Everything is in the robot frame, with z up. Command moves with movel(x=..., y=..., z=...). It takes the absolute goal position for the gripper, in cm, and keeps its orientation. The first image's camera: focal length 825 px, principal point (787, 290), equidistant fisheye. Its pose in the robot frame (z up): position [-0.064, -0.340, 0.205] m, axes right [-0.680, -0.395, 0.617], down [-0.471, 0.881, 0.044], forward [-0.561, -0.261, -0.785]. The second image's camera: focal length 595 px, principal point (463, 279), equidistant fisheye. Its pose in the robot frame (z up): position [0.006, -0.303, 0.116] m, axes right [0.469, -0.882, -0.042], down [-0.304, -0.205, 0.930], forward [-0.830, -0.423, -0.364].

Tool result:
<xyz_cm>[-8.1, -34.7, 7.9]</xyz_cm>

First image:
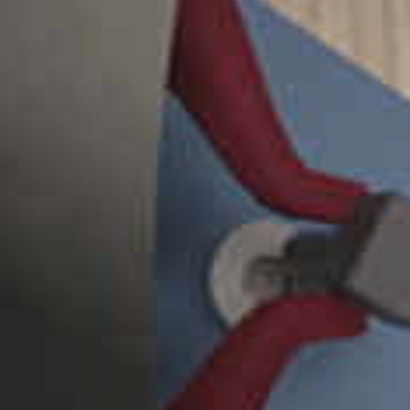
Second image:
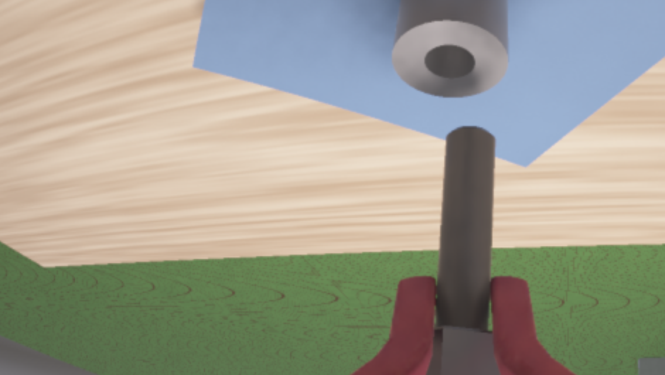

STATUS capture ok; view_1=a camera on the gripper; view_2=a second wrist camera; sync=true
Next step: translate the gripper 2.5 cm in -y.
movel(x=-8.1, y=-37.2, z=7.9)
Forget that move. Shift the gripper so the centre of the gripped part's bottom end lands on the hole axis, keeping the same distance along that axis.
movel(x=-7.7, y=-34.0, z=7.9)
